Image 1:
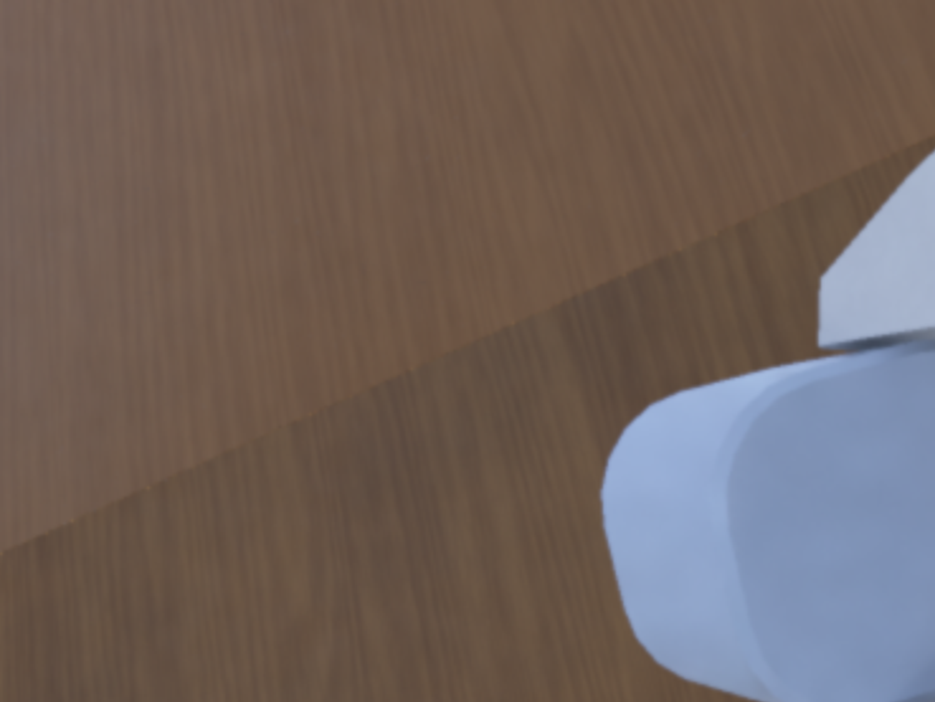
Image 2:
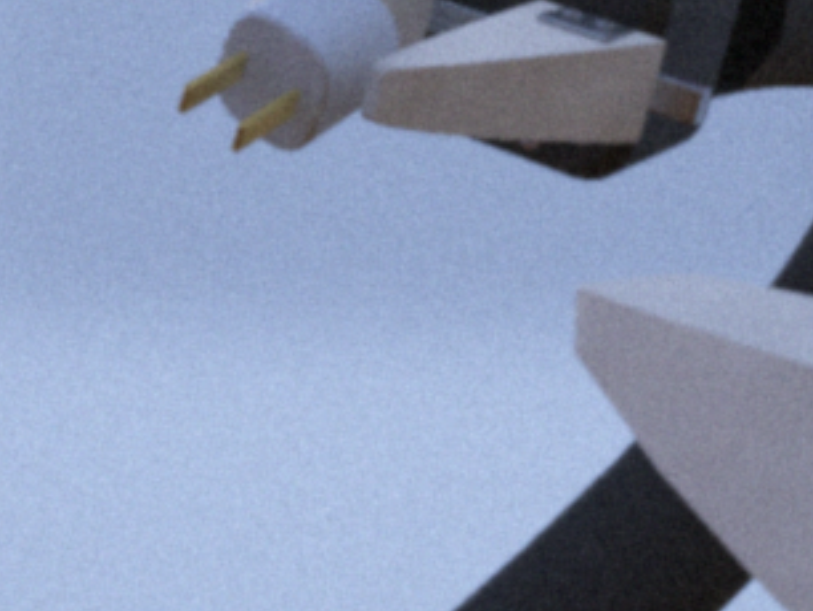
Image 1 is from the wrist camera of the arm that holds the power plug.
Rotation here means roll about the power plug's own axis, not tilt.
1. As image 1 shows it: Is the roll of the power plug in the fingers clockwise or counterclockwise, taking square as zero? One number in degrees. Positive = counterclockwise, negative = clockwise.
+16
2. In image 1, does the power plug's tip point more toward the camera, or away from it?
away
